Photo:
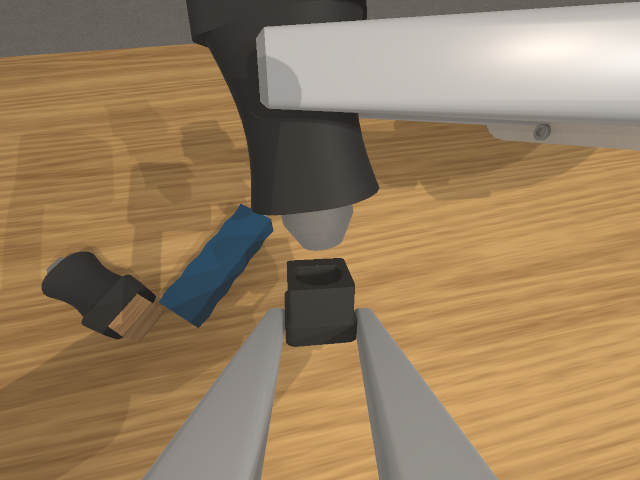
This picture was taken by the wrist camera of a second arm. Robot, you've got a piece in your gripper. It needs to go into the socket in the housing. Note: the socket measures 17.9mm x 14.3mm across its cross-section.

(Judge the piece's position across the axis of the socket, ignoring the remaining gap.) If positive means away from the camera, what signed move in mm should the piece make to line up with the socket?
+30.1 mm
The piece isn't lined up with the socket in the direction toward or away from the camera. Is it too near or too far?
Too near
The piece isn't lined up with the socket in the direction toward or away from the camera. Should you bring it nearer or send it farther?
Farther
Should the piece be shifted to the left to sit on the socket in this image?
Yes
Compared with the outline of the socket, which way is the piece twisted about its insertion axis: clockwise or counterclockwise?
It's twisted clockwise.
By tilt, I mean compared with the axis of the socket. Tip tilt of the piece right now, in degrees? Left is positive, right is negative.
-10°
